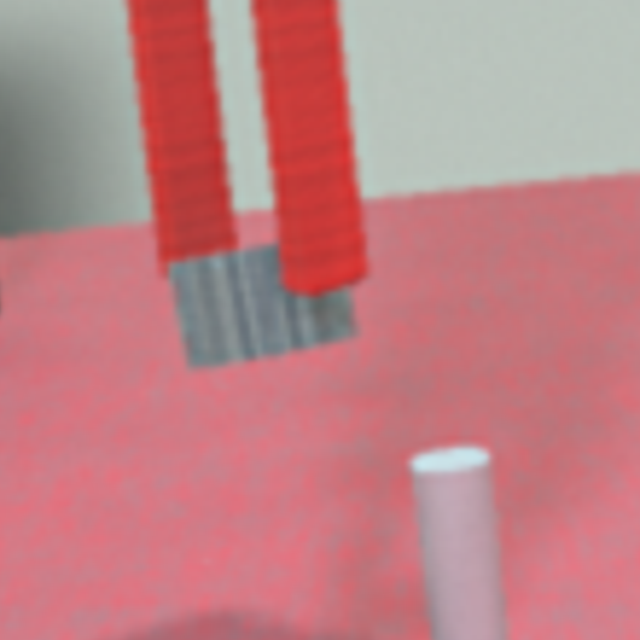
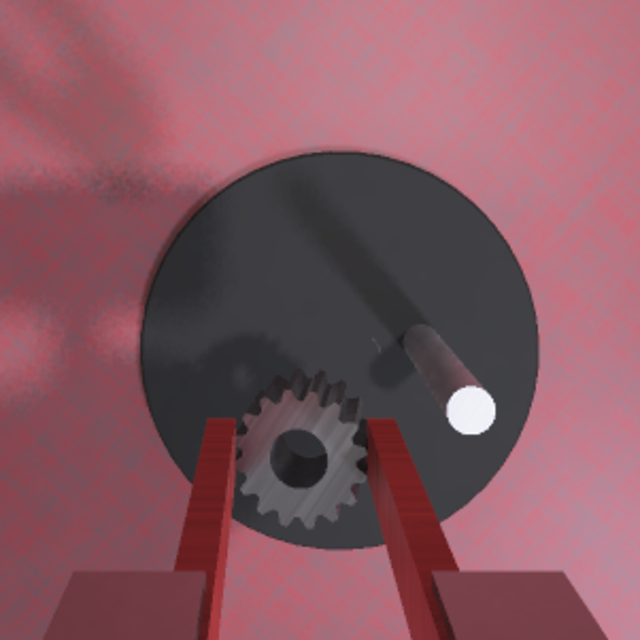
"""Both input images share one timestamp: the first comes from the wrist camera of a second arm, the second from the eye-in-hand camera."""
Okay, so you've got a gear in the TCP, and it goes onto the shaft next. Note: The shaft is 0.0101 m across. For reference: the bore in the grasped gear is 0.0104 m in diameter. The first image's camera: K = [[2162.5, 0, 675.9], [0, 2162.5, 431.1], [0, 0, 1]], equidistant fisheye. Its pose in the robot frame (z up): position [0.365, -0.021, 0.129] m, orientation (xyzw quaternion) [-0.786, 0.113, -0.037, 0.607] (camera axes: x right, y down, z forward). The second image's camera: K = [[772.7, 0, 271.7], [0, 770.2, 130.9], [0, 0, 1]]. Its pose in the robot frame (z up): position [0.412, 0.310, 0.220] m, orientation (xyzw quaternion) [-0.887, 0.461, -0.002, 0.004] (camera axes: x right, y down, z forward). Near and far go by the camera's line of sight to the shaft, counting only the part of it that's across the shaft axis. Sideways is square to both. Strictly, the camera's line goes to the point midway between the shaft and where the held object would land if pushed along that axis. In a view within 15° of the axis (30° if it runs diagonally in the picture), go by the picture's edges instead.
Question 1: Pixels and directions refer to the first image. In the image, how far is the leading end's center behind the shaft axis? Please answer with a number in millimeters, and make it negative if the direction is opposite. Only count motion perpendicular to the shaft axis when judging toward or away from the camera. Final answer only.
27
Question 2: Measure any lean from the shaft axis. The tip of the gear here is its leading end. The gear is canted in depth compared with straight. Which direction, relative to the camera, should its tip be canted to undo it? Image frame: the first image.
Away from the camera
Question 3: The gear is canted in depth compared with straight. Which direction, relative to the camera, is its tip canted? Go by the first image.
Toward the camera
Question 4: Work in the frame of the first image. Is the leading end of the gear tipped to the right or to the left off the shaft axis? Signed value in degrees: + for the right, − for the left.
4.5
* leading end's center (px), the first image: (273, 352)
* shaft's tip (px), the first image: (450, 459)
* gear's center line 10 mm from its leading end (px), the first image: (259, 281)
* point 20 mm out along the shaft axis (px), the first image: (433, 305)
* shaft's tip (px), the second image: (471, 410)
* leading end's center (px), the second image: (308, 430)
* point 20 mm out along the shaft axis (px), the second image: (499, 449)
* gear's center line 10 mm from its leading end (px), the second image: (302, 449)
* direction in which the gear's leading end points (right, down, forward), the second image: [0.17, 0.04, 0.98]
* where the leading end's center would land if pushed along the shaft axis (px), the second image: (306, 411)
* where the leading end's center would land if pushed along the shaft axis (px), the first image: (283, 428)
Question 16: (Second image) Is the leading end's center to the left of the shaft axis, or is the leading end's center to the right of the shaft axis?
left
